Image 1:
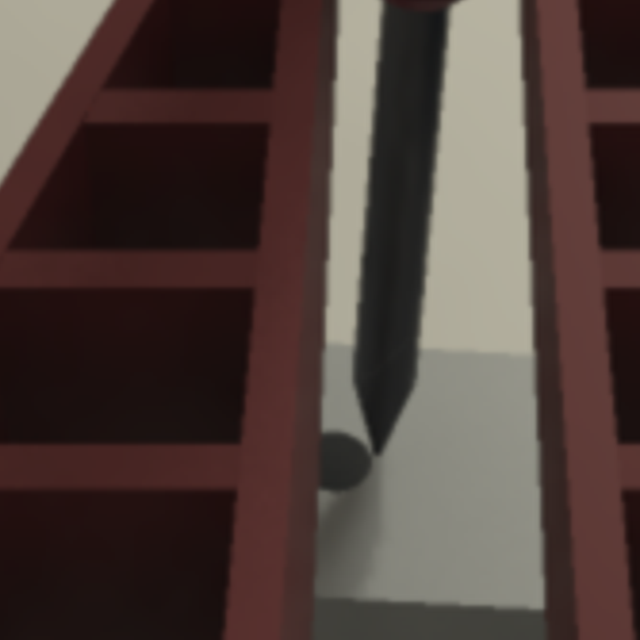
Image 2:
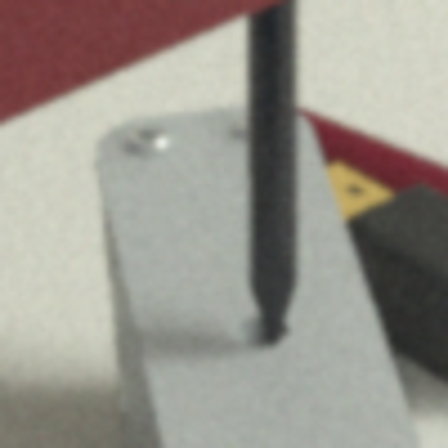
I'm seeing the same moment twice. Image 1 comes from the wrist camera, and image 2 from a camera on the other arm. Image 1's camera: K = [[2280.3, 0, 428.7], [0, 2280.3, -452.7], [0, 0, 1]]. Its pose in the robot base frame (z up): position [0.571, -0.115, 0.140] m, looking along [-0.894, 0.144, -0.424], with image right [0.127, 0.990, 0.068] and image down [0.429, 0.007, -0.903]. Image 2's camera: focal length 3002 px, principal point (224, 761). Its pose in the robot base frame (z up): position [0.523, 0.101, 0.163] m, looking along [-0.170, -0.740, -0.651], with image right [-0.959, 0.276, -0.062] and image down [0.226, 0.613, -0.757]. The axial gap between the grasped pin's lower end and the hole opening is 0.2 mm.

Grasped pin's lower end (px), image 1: (377, 452)
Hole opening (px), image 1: (333, 461)
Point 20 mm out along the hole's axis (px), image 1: (351, 202)
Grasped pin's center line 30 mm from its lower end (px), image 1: (413, 37)
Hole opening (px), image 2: (260, 330)
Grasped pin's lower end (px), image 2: (273, 345)
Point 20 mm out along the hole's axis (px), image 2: (245, 109)
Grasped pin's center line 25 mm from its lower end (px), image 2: (272, 62)
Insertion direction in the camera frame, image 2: [0.06, 0.76, 0.65]
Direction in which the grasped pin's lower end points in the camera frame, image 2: [0.01, 0.76, 0.65]
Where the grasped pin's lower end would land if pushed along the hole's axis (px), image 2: (273, 347)
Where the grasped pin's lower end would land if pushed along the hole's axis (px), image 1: (377, 454)

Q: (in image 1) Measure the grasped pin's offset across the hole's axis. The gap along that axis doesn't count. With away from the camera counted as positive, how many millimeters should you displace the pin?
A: -1 mm

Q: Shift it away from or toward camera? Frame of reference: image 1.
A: Toward

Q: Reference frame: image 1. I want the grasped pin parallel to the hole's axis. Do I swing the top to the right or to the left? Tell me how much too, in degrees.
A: 0 degrees

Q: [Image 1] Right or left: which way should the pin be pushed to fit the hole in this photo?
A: It should be pushed to the left.

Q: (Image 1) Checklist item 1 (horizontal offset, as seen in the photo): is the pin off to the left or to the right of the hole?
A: Right

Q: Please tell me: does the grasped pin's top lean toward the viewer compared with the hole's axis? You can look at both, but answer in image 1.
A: No

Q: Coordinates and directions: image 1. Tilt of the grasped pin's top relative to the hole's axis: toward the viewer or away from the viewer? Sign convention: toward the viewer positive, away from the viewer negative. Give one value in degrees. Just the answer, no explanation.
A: -3

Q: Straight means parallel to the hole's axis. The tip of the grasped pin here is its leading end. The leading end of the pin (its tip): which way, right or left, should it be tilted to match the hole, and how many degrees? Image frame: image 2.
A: Right, 3°

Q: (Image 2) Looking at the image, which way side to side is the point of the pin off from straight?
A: Left
